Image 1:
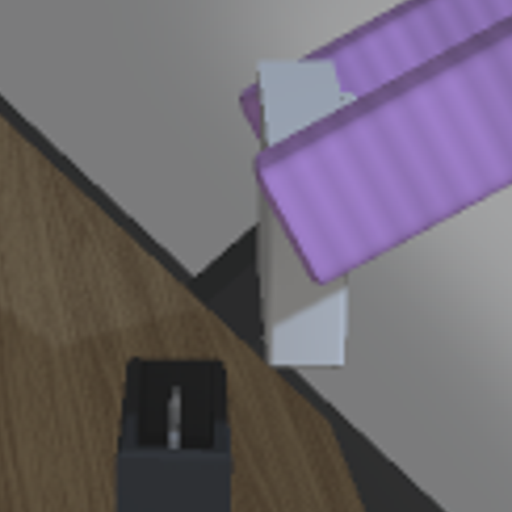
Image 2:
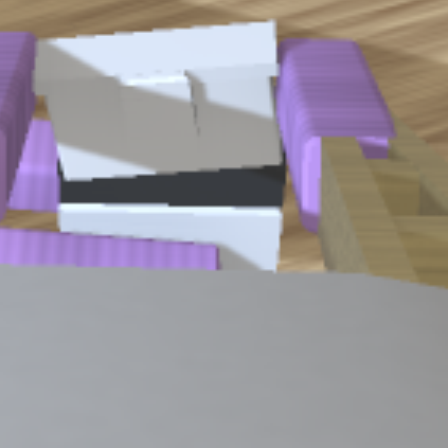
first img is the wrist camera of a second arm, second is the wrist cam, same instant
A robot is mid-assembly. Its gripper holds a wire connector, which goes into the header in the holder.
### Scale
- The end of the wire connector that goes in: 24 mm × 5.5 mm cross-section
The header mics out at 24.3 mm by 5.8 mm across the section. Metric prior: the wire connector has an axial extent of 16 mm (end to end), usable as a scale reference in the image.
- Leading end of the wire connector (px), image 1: [297, 307]
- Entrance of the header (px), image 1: [175, 401]
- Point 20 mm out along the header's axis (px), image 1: [180, 146]
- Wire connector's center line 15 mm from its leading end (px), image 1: [303, 119]
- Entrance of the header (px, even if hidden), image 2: [172, 136]
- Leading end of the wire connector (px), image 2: [173, 154]
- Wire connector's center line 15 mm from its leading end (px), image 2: [155, 59]
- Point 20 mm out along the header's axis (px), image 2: [176, 15]
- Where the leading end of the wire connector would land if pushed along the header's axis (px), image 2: [171, 199]
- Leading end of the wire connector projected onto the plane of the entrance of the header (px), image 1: [294, 403]
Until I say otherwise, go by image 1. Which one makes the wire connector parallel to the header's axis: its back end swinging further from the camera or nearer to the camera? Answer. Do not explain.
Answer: Further
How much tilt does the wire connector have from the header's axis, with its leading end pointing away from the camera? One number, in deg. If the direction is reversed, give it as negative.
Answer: 9
